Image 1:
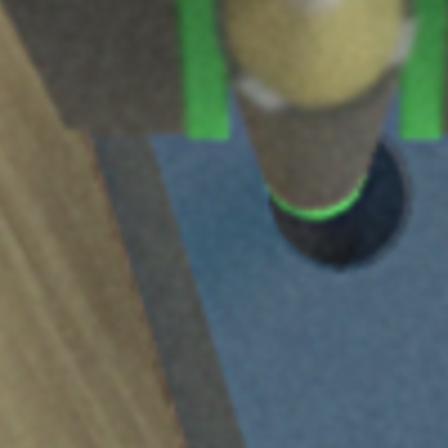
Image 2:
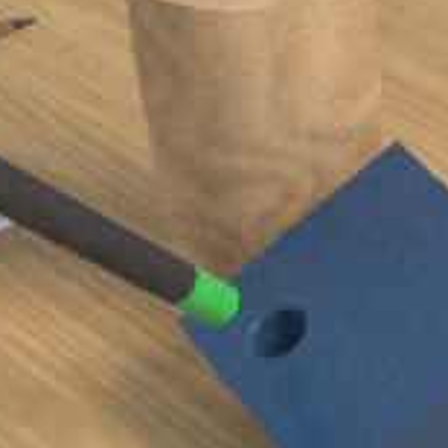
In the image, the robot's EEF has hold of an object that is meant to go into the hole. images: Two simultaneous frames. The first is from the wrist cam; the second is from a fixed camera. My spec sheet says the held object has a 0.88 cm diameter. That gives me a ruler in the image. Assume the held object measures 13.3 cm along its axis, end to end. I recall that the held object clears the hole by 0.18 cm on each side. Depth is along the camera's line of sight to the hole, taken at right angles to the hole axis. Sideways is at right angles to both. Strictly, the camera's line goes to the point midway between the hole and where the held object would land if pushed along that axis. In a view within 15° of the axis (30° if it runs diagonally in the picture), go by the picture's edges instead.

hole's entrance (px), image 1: (338, 192)
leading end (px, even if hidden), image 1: (313, 163)
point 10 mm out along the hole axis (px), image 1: (362, 173)
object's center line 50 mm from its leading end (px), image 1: (313, 121)
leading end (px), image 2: (224, 308)
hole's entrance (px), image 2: (277, 331)
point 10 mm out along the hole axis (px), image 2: (252, 305)
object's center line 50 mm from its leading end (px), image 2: (39, 207)
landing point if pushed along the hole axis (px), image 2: (257, 341)
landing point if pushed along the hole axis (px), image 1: (285, 188)
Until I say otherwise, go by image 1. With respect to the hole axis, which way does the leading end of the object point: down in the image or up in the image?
up
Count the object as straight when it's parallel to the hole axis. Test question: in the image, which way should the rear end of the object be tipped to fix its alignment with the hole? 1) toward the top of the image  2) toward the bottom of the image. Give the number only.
1
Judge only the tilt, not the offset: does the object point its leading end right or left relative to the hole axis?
right
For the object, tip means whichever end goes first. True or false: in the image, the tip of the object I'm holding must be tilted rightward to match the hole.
False
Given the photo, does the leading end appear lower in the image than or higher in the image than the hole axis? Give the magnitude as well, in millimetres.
higher, 0.2 mm
